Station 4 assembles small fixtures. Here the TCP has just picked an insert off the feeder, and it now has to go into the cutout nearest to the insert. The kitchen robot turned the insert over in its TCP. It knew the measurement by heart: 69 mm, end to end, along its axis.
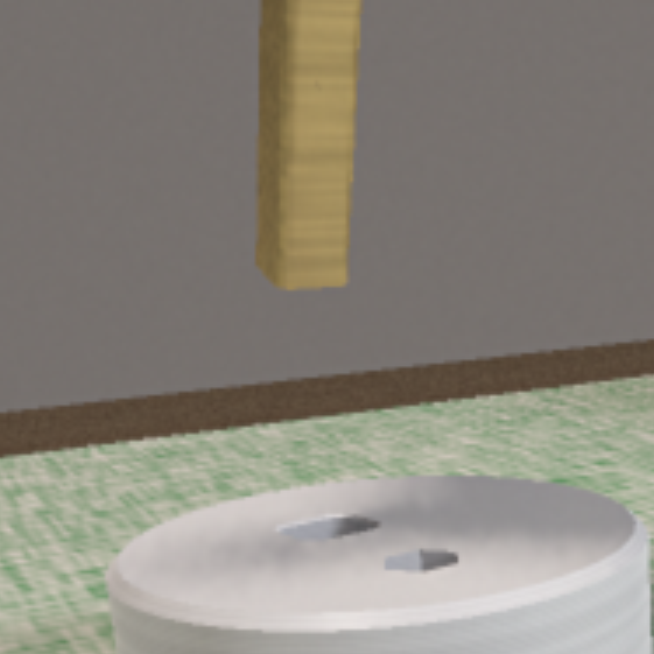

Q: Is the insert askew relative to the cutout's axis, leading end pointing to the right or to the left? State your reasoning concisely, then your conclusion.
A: Leading end at (301,273)
30 mm back along its center line: (309,29)
If it were straight, that would be at (275,21)
The difference has a component of 32.8 px to the right
At about 8.61 px/mm, that's 32.8 / 8.61 = 3.8 mm
Its upper end leans asin(3.8 / 30) = 7° that way, so its leading end points to the left
=> Left
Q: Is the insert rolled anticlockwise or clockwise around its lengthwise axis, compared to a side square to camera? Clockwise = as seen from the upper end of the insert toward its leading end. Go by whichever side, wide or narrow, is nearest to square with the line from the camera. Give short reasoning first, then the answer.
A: Across its leading end, its midline runs from (265,275) to (336,271)
Square to the camera, that would run from (262,270) to (339,276)
So it's rolled about 22° anticlockwise
=> Anticlockwise
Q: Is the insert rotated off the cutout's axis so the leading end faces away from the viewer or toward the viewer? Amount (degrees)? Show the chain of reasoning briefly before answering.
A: If it were straight, the insert would be seen about 85° from end-on
It's seen about 69° from end-on
Its upper end leans 85 - 69 = 16° toward the viewer, so its leading end points away from the viewer
=> Away, 16 degrees
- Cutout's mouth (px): (327,526)
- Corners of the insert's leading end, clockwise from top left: (251,261), (322,257), (351,285), (279,290)
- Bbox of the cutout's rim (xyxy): [272, 512, 383, 542]
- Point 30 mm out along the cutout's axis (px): (304,301)
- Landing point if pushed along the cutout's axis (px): (327,526)
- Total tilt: 18 degrees
